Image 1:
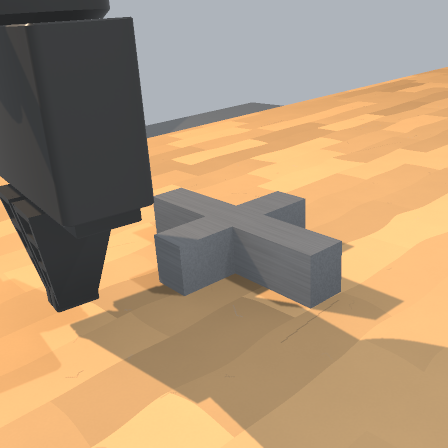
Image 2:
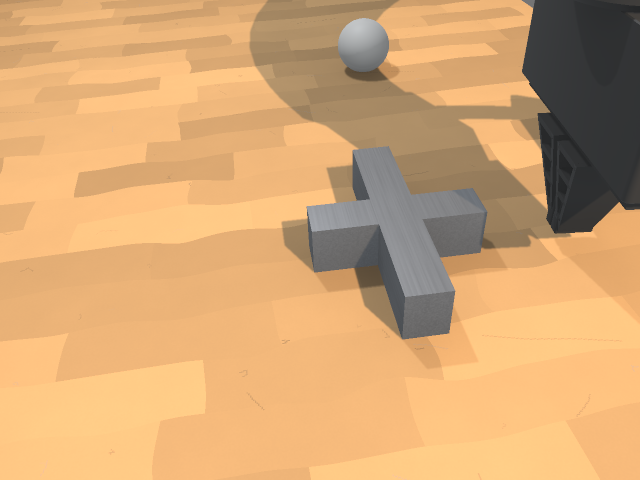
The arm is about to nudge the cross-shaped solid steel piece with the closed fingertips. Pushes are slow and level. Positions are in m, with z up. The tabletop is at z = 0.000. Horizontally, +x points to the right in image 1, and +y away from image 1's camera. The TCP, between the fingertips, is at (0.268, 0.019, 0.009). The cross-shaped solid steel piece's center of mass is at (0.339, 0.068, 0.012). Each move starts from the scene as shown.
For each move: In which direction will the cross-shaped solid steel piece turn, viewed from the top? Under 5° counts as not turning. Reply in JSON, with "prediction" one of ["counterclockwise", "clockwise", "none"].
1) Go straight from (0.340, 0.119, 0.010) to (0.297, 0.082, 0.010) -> {"prediction": "counterclockwise"}
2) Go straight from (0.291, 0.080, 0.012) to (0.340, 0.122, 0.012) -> {"prediction": "clockwise"}
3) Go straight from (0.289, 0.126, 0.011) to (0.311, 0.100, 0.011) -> {"prediction": "none"}
